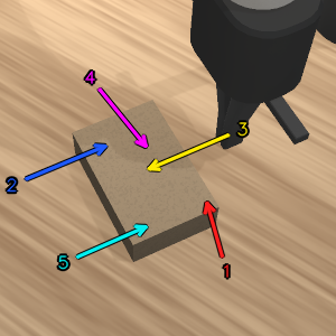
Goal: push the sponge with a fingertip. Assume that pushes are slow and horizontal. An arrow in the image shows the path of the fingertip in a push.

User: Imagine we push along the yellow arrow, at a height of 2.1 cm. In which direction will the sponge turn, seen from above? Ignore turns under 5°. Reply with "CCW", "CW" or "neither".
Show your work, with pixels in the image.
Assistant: The push goes from [228, 135] to [149, 168].
In the image, it goes mostly left.
The center of mass is at [143, 178]. Projected to the push's height, it's at [143, 172].
The push's line passes through the center of mass.
Pushing left, through the center of mass, slides it with almost no turn.
Answer: neither
